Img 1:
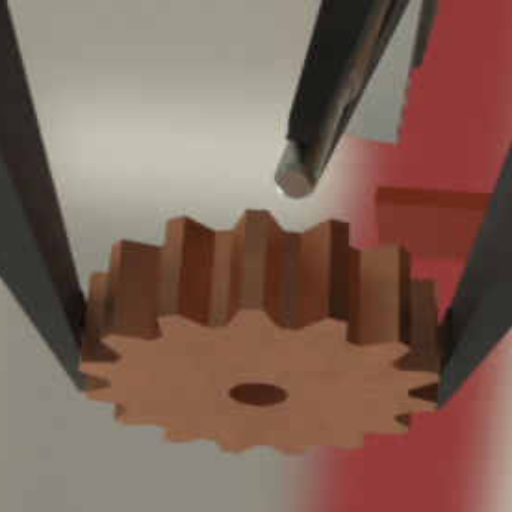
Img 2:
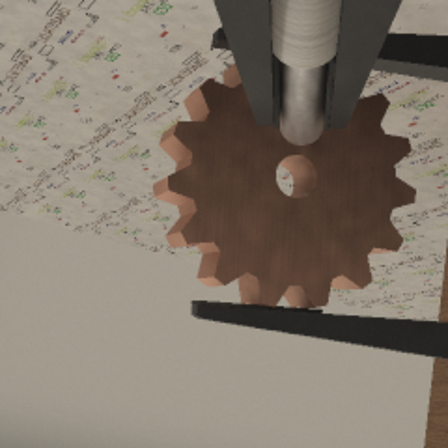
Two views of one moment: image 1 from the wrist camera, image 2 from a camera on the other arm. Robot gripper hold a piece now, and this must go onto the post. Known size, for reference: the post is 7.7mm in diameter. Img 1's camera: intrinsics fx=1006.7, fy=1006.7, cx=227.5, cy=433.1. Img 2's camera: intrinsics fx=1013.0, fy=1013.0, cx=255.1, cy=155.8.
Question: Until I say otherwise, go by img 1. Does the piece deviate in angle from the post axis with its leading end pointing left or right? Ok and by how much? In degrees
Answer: Left, 15°

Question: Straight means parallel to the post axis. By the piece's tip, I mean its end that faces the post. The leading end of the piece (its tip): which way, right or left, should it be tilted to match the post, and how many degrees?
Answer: Right, 15°

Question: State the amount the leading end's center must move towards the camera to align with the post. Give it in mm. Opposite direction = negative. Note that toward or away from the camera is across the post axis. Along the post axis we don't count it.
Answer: 0

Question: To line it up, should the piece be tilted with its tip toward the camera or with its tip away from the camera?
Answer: Tilt it 17° with its tip away from the camera.

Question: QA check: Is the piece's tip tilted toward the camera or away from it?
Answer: The tip is tilted 17° toward the camera.
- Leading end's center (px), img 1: (262, 307)
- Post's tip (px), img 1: (293, 184)
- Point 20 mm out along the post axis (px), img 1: (266, 255)
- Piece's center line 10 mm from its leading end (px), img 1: (259, 365)
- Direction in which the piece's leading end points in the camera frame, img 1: [0.06, -0.93, 0.36]
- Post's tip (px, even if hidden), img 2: (301, 127)
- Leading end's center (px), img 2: (296, 176)
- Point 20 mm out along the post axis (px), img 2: (299, 167)
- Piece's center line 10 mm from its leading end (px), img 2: (281, 181)
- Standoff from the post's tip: 32 mm
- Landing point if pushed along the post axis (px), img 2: (298, 115)
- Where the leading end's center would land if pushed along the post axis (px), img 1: (305, 189)

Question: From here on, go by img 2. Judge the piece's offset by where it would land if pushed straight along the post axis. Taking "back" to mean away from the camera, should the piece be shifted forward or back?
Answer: forward

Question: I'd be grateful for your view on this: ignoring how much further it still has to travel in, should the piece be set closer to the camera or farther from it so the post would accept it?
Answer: closer
